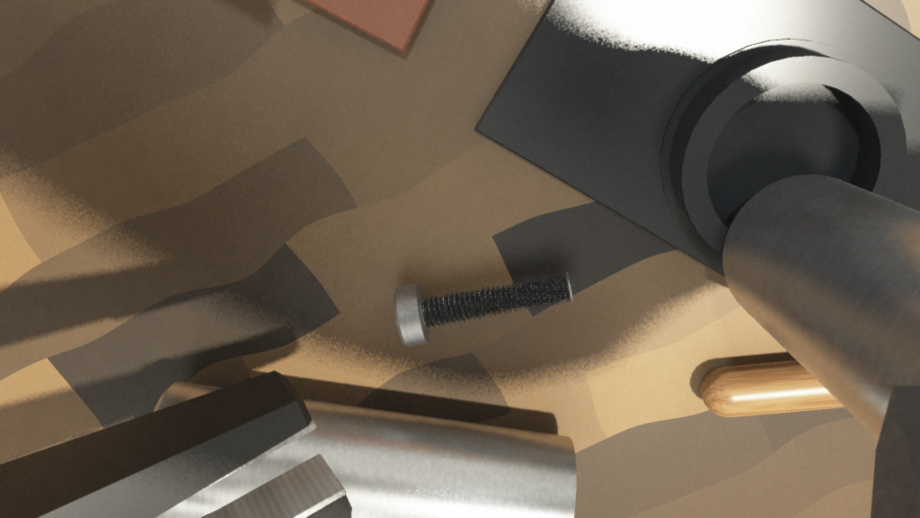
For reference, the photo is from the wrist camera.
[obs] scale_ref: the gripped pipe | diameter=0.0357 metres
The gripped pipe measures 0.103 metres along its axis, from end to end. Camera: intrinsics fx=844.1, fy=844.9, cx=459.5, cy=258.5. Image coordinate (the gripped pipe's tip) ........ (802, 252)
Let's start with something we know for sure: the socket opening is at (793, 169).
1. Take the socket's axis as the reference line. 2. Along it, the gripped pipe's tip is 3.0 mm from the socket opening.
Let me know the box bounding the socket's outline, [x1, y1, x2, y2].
[707, 83, 880, 249]
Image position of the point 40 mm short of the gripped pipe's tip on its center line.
(891, 311)
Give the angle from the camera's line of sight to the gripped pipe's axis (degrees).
27°
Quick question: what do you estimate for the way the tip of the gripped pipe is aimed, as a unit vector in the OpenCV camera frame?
[-0.01, -0.27, 0.96]
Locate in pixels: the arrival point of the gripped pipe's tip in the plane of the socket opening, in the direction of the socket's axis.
(797, 248)
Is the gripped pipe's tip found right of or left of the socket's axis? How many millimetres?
right, 3 mm
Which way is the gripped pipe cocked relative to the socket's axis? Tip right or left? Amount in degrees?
left, 1°
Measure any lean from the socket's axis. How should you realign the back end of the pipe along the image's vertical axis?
Tilt it down
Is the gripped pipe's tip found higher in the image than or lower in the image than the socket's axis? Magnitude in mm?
lower, 19 mm
